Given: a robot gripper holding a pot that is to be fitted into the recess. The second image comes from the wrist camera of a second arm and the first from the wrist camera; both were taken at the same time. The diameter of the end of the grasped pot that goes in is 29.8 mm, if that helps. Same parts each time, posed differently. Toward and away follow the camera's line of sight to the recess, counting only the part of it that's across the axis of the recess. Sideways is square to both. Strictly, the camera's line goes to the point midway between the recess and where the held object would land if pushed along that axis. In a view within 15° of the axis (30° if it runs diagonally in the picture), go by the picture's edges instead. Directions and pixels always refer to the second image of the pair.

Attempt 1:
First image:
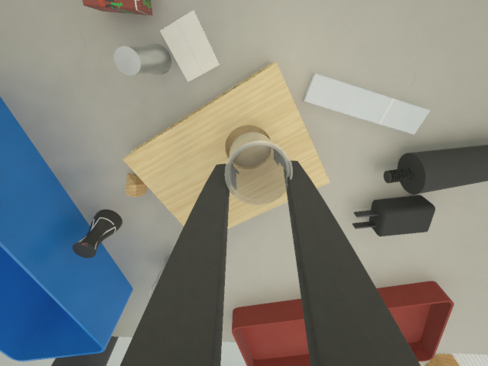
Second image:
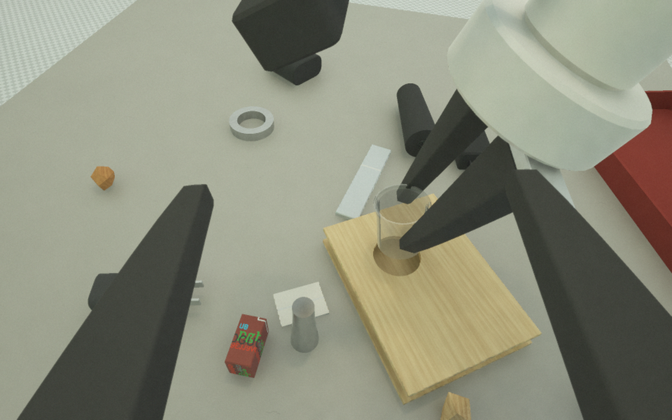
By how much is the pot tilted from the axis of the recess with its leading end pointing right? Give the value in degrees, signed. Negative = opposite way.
7.5
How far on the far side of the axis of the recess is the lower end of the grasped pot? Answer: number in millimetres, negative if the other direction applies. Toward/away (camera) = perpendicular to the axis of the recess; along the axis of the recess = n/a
2.3

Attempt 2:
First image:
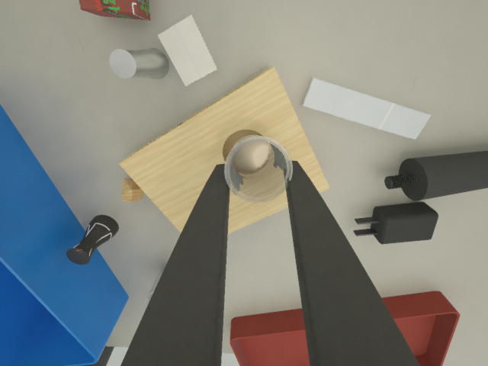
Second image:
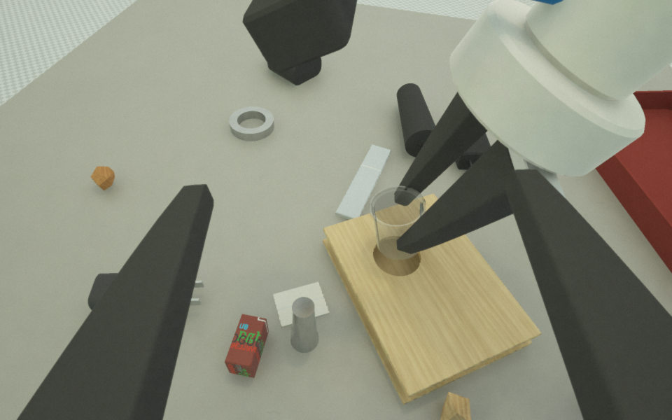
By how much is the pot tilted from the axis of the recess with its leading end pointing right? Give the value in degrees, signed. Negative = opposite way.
11.3
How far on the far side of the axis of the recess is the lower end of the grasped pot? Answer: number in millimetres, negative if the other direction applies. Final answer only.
4.5

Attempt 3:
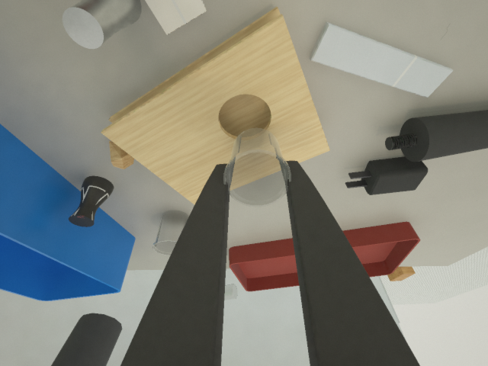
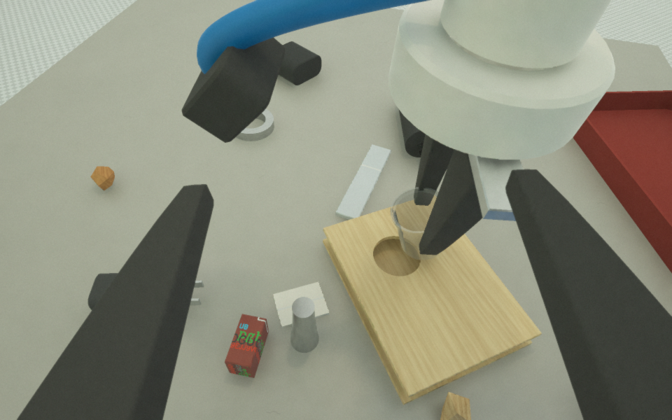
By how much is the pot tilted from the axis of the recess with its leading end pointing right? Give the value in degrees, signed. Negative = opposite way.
14.2
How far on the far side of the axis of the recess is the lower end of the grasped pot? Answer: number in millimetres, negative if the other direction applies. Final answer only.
10.4
